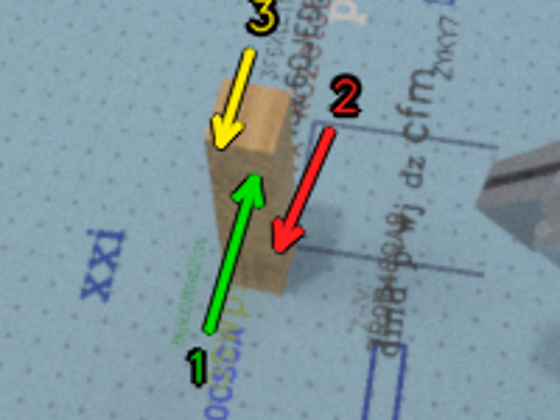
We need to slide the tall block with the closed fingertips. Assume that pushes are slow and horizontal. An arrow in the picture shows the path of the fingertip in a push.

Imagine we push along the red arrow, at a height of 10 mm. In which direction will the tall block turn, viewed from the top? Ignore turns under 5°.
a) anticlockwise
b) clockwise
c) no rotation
b
